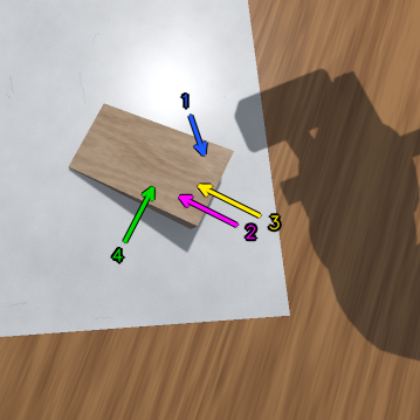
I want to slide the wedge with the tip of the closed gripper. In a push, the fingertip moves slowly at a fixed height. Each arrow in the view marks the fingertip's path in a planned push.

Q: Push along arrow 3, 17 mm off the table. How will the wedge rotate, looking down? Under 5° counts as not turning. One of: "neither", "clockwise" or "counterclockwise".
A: neither
